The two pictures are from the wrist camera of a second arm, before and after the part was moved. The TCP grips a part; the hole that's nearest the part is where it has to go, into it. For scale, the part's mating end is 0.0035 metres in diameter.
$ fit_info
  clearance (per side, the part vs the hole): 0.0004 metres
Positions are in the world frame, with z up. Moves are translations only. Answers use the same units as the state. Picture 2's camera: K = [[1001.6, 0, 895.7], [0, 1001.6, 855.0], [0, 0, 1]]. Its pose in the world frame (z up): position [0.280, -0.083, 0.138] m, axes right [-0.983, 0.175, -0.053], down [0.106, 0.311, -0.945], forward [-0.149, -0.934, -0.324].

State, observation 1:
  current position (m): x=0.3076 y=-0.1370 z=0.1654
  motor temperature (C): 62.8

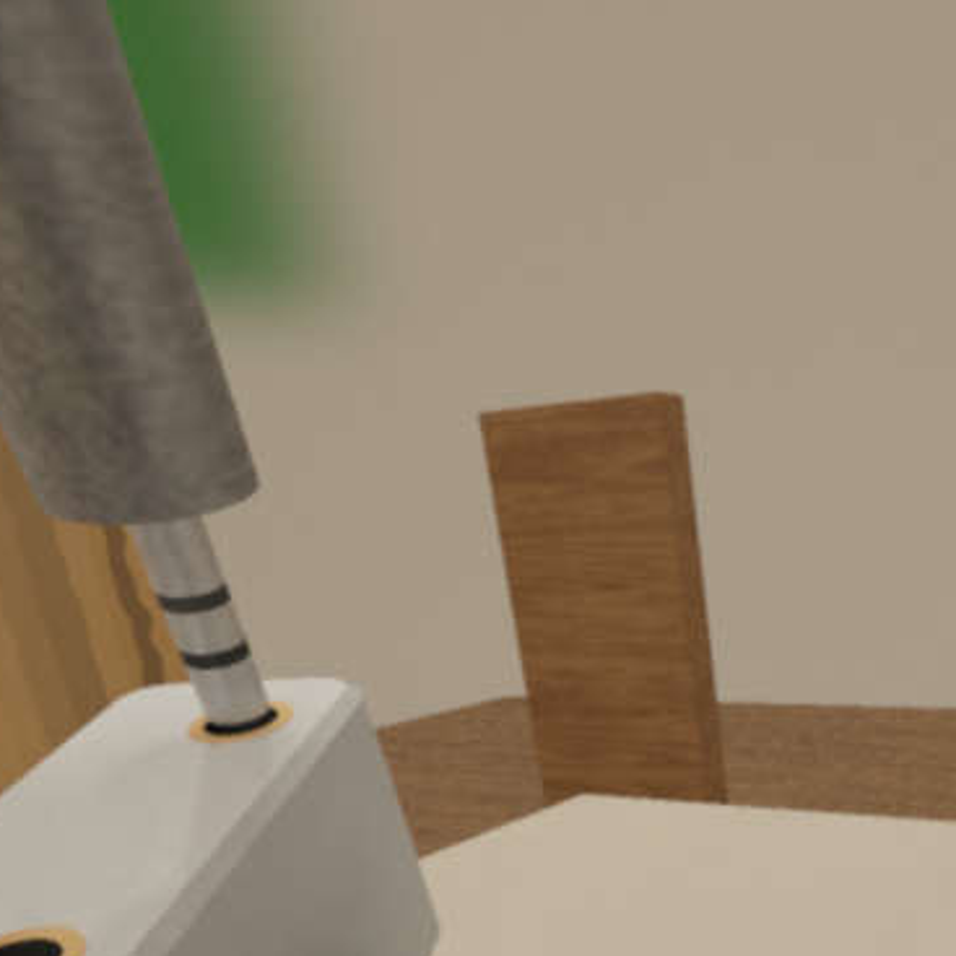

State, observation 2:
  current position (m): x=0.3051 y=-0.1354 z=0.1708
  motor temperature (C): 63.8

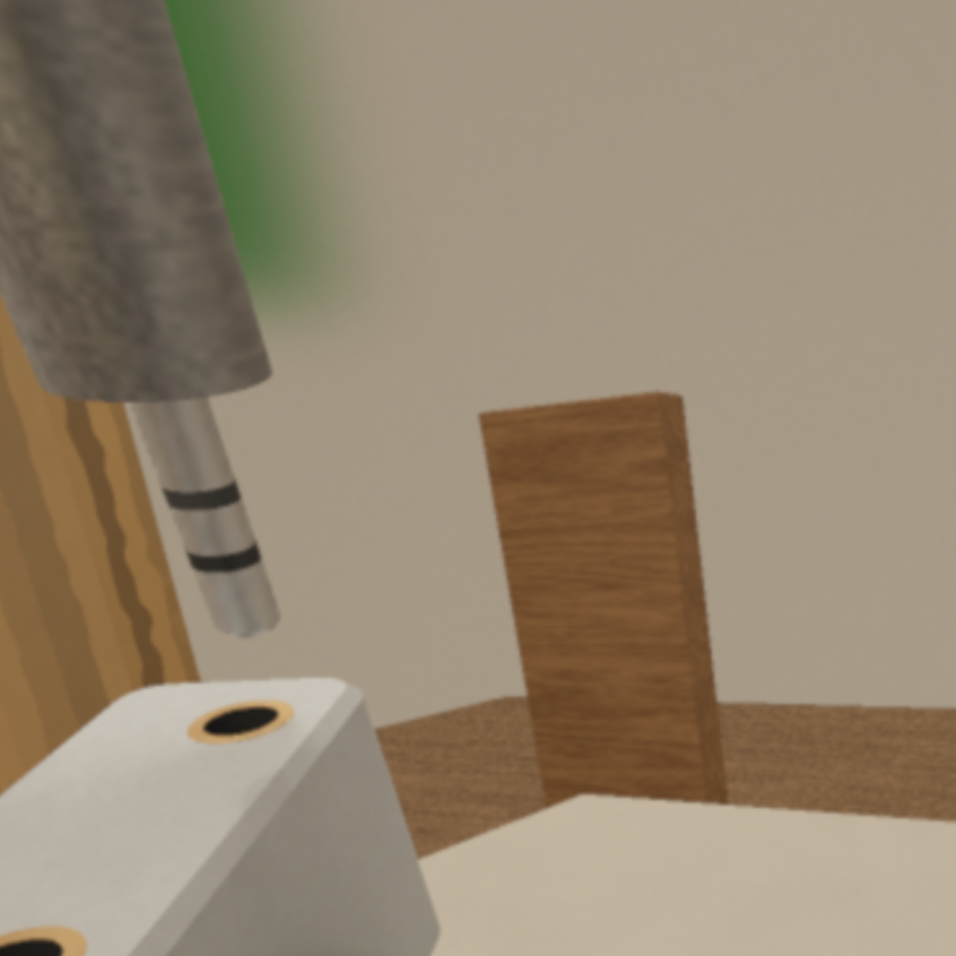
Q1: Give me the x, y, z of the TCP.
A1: x=0.3051 y=-0.1354 z=0.1708

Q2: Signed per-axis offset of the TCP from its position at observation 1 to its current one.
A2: x=-0.0025 y=0.0016 z=0.0054

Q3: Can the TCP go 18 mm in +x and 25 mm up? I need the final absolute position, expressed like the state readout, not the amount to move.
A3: x=0.3231 y=-0.1354 z=0.1958
